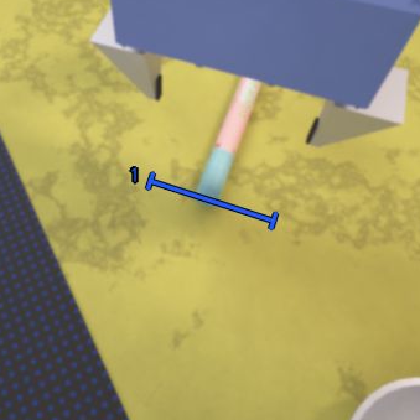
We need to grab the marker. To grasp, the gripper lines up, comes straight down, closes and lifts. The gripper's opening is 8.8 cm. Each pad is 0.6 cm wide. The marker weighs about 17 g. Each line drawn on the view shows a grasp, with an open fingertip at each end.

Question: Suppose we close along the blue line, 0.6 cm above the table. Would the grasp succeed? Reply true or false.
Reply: true
